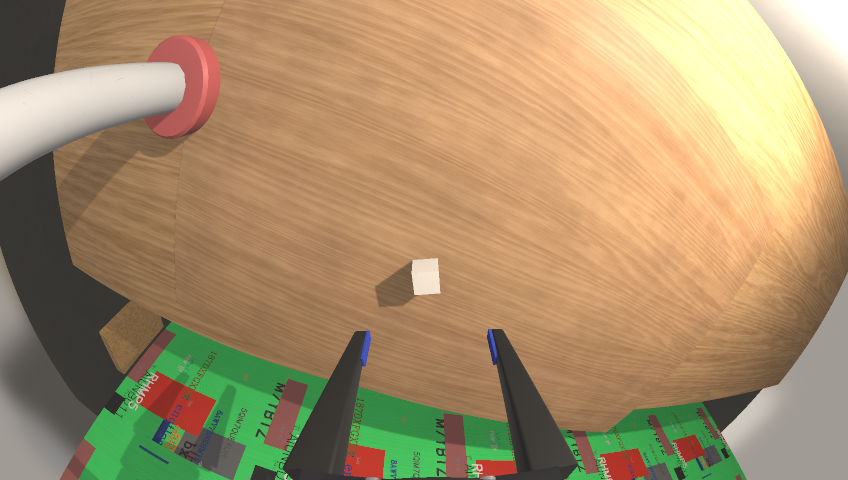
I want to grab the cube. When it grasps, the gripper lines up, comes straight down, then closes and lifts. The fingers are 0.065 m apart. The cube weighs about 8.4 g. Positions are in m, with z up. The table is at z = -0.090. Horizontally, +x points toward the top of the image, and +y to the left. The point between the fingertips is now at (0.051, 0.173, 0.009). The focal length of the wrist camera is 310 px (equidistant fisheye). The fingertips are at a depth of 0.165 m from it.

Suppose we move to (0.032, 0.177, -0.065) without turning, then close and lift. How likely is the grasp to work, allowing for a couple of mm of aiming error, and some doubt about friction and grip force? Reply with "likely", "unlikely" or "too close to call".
unlikely

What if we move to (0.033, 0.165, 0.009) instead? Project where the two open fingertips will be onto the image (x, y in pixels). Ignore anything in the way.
(388, 357) and (497, 354)

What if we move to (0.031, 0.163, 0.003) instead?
(392, 352) and (498, 349)

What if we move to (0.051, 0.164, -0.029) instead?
(392, 295) and (491, 293)

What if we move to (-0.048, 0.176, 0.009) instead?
(381, 425) and (466, 424)

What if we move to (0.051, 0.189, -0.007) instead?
(348, 315) and (456, 315)

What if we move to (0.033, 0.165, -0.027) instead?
(392, 319) and (487, 317)

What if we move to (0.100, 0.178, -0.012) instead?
(359, 239) and (481, 237)

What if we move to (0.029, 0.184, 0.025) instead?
(352, 379) and (468, 380)
